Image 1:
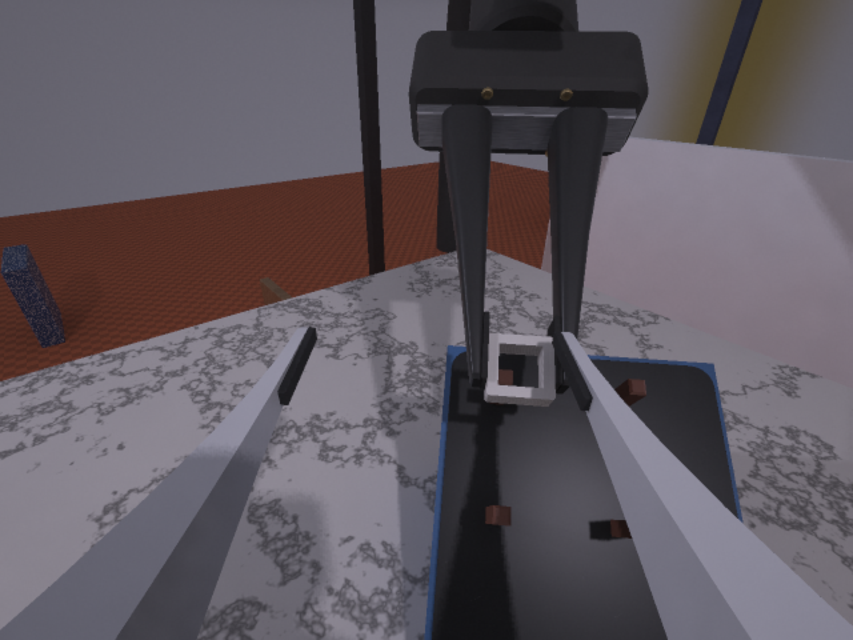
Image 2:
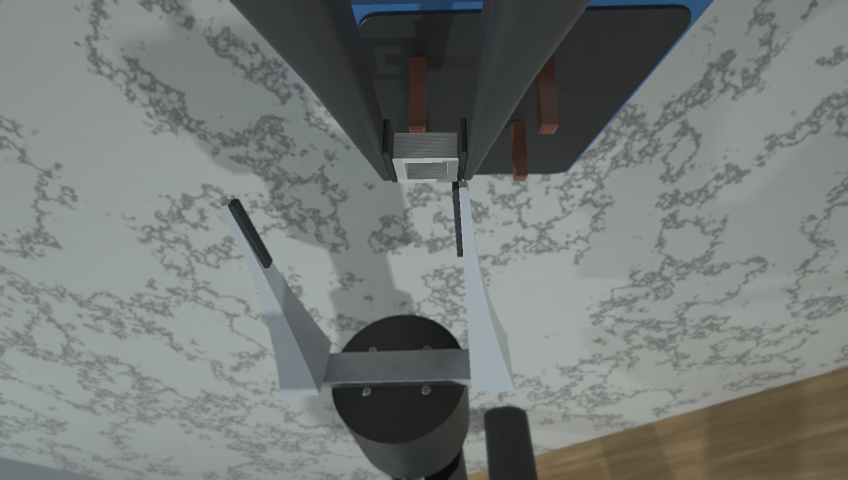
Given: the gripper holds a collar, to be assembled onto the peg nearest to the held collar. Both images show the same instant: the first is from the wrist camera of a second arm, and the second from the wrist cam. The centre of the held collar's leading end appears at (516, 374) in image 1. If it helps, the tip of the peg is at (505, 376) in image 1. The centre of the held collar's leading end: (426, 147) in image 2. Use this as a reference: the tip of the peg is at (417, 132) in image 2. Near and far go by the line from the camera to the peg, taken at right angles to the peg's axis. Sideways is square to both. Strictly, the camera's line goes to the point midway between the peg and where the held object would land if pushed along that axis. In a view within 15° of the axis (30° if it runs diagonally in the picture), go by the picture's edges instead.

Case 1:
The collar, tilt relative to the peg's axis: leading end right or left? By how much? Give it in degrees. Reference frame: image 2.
0°
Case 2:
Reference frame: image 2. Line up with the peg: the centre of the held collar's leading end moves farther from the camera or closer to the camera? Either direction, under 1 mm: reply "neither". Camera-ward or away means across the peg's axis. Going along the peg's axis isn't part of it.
neither
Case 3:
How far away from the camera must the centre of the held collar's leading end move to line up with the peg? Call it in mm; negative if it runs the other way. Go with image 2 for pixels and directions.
-0.5
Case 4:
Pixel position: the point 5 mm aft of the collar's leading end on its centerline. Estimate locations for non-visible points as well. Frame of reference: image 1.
(518, 369)
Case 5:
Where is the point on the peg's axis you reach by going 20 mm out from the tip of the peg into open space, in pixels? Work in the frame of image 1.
(512, 358)
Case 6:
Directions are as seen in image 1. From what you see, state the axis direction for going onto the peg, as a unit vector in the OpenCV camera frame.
[0.05, 0.40, 0.92]
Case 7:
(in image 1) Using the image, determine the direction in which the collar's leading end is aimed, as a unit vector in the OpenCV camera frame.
[0.05, 0.40, 0.92]
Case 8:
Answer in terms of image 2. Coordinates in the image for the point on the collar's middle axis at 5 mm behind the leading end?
(426, 159)
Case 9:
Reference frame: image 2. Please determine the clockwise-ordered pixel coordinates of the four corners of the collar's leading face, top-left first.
(392, 132), (458, 131), (455, 160), (399, 160)
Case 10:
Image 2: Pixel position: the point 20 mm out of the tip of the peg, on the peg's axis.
(416, 181)
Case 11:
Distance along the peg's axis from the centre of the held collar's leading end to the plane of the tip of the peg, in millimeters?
5.9 mm
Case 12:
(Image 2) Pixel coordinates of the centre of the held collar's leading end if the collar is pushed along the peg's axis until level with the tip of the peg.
(426, 133)
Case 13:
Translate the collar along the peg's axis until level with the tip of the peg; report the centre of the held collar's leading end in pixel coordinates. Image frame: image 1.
(514, 378)
